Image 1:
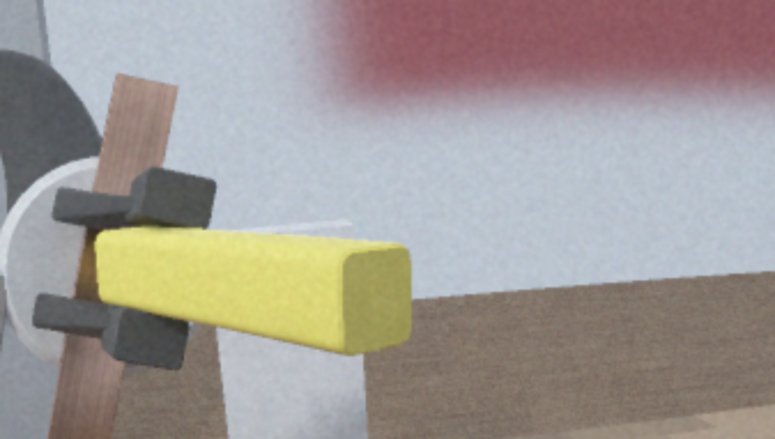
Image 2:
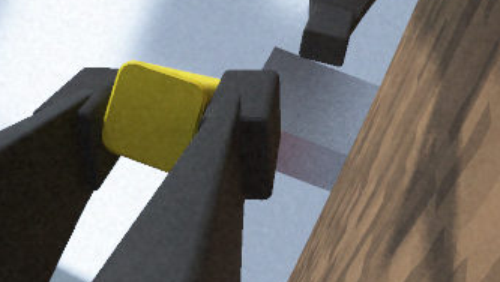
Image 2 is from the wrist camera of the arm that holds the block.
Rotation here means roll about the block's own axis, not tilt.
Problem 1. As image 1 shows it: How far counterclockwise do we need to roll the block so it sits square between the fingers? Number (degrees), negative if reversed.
-17
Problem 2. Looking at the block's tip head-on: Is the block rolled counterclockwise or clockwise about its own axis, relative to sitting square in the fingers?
Counterclockwise
